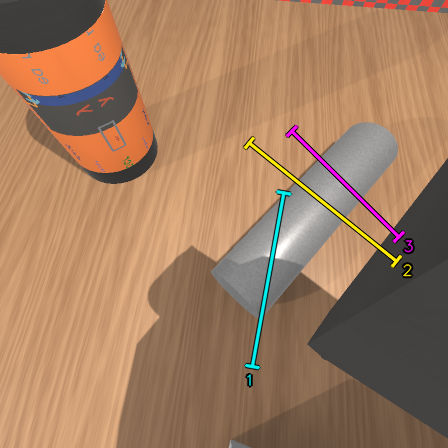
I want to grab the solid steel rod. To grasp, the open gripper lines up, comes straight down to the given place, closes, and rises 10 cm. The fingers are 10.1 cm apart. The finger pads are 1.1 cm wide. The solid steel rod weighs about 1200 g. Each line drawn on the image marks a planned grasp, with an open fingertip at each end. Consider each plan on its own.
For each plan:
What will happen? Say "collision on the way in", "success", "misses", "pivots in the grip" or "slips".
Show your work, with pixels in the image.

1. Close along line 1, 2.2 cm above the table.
Open fingertips: (252, 366) and (283, 192)
Way in: a finger hits the solid steel rod at (295, 188).
Answer: collision on the way in

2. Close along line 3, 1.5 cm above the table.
Open fingertips: (291, 131) and (398, 236)
Way in: clear.
The fingers overlap it by 2.2 cm from their tips.
Width at the pads: 3.9 cm
Once gripped, the pads press on it about 10° from head-on.
Weight: about 1200 g
Center of mass: (309, 212), 3.6 cm horizontally from the middle of where it's gripped
That's more twist than the pads can resist.
Answer: pivots in the grip
